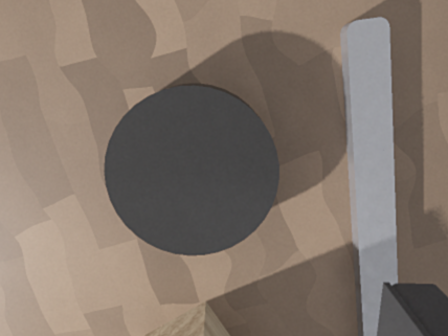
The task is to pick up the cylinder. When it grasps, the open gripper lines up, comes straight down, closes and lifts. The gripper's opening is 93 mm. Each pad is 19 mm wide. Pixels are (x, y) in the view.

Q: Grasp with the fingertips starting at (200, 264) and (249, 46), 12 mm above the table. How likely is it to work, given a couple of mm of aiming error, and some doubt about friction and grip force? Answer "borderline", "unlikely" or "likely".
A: likely
